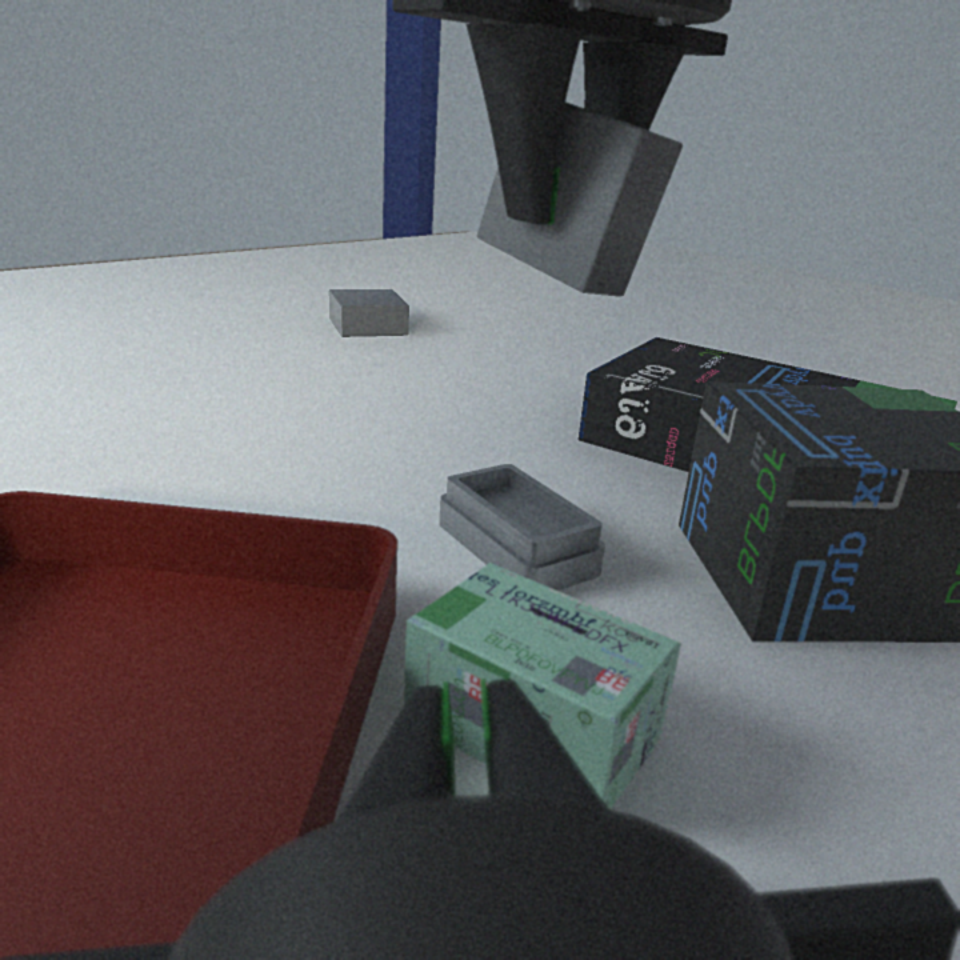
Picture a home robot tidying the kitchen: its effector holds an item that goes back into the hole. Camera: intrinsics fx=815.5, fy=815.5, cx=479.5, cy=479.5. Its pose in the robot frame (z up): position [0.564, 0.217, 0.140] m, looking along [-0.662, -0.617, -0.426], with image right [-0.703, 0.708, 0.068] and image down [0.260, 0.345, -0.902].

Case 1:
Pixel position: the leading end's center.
(547, 266)
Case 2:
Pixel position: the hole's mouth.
(521, 499)
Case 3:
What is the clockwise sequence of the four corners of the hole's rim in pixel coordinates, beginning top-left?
(456, 478), (508, 467), (592, 522), (537, 537)
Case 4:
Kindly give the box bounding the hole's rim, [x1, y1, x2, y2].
[456, 467, 592, 537]
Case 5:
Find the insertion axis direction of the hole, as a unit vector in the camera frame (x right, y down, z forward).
[-0.07, 0.90, 0.43]
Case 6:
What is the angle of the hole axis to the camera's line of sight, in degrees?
64 degrees
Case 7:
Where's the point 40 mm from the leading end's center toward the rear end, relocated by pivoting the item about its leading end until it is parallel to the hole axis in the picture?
(563, 117)
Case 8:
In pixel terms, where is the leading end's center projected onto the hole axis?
(545, 264)
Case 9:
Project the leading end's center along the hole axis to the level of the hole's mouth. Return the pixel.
(523, 504)
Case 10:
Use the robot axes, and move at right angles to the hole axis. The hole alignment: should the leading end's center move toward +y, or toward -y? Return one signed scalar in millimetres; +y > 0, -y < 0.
-3.0
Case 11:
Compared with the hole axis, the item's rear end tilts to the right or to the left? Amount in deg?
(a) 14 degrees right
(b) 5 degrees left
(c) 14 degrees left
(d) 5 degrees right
a
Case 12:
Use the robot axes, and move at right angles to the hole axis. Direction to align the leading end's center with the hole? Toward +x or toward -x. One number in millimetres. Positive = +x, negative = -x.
-2.3
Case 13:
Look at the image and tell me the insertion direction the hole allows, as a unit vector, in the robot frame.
[0.00, 0.00, -1.00]
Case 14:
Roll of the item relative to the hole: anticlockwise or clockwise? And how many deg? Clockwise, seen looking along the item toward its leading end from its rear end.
Anticlockwise, 10 degrees
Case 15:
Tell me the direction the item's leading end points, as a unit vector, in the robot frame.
[0.16, -0.18, -0.97]
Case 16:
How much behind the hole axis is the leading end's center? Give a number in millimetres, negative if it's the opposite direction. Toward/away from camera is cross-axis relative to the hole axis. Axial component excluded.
-3.7
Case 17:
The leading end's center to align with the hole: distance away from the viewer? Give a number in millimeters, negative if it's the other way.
3.7
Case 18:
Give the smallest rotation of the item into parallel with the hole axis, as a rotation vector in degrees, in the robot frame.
[10, 9, 0]
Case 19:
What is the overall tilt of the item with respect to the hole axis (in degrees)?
14 degrees
